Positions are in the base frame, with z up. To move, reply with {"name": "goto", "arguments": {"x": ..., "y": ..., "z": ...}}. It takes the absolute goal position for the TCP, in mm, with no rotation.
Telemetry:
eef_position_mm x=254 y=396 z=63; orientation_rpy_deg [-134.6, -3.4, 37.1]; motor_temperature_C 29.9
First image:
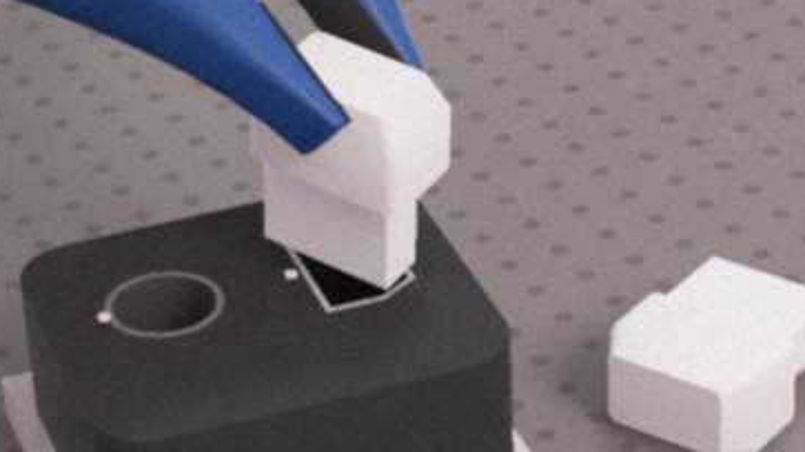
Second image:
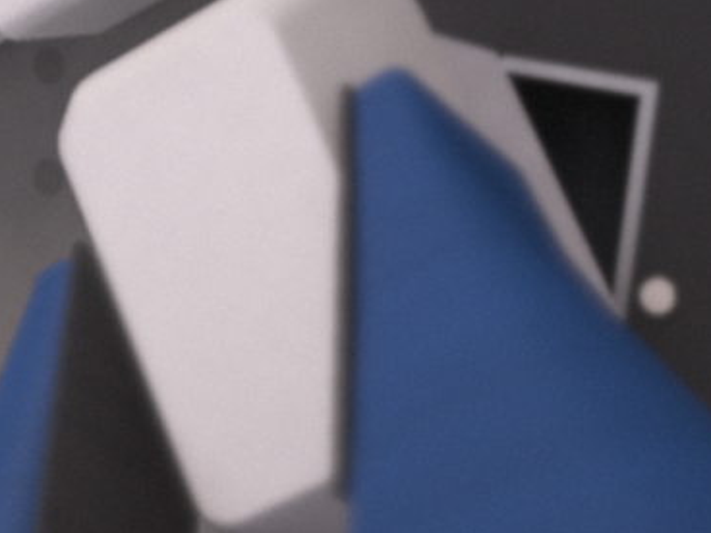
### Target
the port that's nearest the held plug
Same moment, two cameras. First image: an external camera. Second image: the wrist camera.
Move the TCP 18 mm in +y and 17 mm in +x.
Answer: {"name": "goto", "arguments": {"x": 271, "y": 414, "z": 63}}
